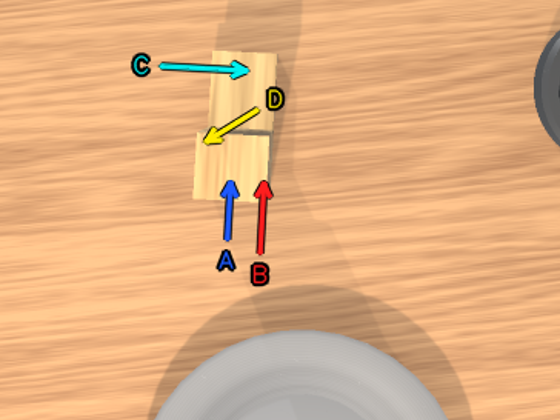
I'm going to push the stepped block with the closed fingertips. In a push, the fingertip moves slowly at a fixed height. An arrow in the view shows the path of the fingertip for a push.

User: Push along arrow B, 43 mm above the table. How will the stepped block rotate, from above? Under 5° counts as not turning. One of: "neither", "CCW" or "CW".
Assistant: CCW
